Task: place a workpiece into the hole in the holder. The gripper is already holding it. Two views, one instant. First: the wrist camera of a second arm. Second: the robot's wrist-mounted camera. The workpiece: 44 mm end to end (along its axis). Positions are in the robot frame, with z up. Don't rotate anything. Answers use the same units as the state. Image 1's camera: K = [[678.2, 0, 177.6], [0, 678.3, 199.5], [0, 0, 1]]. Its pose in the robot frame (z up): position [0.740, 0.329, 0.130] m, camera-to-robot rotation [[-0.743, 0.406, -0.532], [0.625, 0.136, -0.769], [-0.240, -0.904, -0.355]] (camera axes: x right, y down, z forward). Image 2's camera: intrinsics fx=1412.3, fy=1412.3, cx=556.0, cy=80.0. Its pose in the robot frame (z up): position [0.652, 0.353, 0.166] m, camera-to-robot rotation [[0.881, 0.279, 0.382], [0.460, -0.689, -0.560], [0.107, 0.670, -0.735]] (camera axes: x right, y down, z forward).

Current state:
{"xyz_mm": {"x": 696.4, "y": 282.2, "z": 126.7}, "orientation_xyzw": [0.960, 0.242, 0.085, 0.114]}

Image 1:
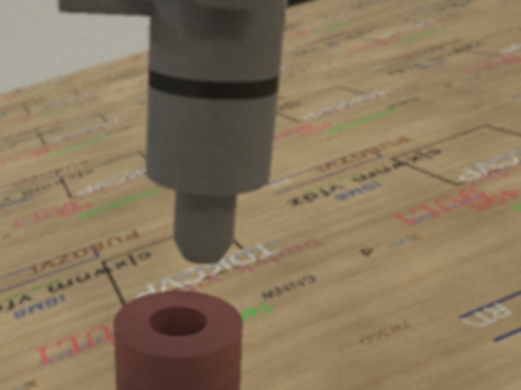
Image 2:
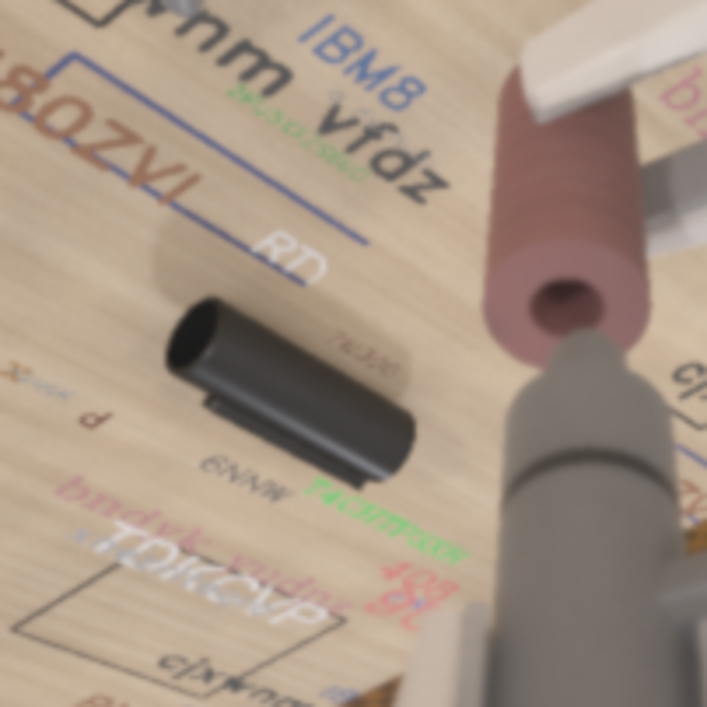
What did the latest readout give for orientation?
[0.960, 0.242, 0.085, 0.114]
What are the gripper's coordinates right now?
{"x": 696.4, "y": 282.2, "z": 126.7}
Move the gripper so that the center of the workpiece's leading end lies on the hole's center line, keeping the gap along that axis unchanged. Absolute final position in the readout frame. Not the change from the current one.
{"x": 696.5, "y": 278.5, "z": 127.3}
